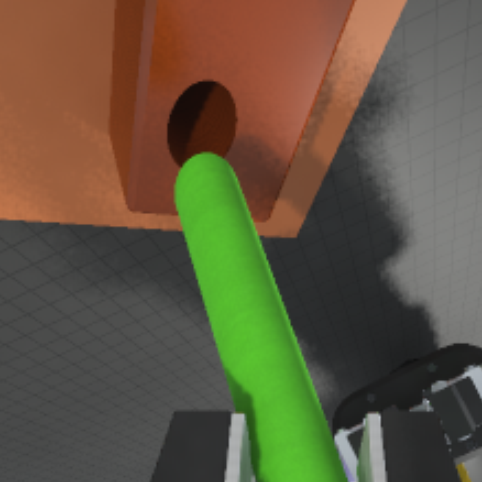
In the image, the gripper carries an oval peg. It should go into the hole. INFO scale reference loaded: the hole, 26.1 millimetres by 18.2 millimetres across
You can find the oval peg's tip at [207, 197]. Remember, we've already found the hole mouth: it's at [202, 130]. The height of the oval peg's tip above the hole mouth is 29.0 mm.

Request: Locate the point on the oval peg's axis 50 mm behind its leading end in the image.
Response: [268, 381]
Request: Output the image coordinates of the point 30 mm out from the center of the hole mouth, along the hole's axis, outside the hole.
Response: [230, 212]
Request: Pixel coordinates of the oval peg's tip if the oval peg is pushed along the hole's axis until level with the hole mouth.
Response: [181, 116]
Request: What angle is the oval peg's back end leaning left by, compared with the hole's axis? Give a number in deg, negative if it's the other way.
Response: 0
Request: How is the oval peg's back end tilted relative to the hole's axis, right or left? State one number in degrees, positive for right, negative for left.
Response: 0
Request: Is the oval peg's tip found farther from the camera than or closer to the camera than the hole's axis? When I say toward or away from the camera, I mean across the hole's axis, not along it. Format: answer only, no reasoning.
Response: closer
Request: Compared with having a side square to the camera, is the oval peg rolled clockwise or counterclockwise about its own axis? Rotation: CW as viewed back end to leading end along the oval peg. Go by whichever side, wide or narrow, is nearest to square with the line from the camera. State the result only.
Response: clockwise
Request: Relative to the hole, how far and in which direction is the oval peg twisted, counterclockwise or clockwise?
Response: It's twisted 17° counterclockwise.
